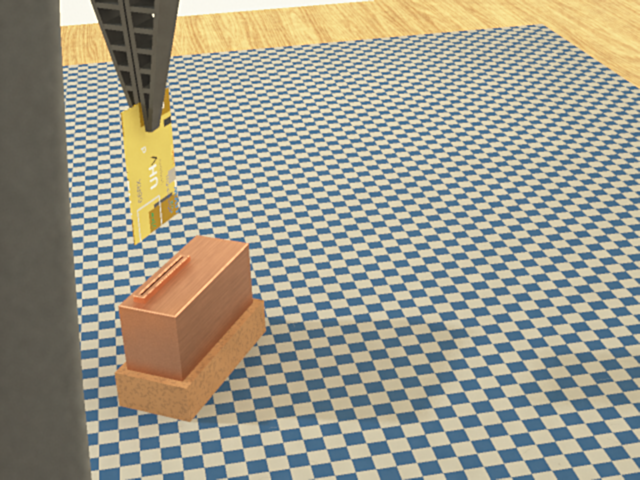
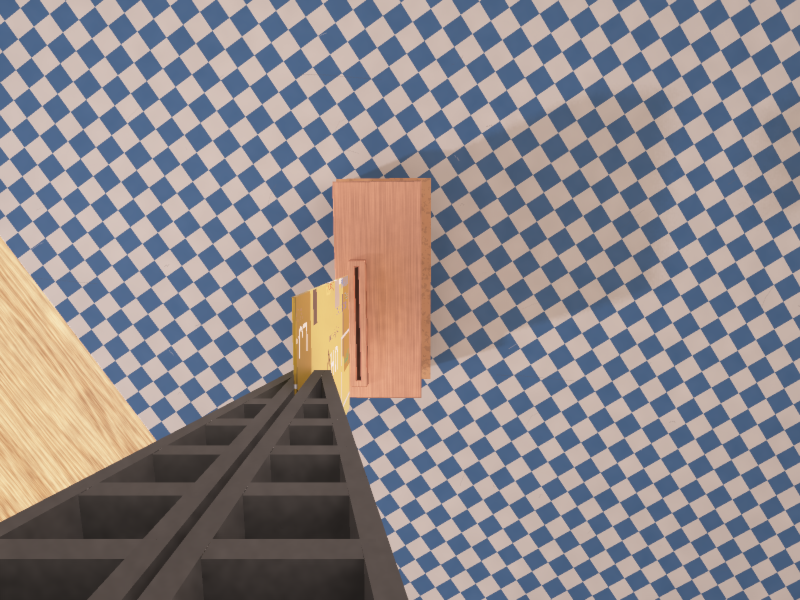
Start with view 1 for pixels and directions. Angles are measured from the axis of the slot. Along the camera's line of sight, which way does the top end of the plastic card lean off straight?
Away from the camera
